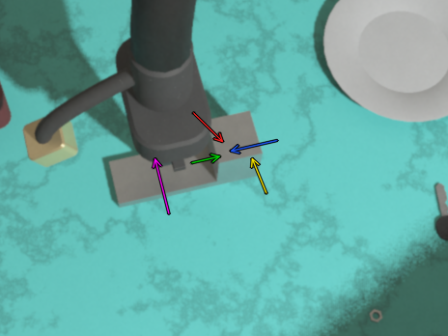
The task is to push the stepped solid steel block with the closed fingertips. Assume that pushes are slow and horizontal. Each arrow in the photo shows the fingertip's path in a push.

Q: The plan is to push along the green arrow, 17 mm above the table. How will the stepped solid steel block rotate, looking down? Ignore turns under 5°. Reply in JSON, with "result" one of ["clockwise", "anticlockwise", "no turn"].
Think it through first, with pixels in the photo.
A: The push goes from (191, 162) to (219, 156).
In the photo, it goes mostly right.
The center of mass is at (211, 156).
The push's line passes through the center of mass.
Pushing right, through the center of mass, slides it with almost no turn.
Answer: {"result": "no turn"}
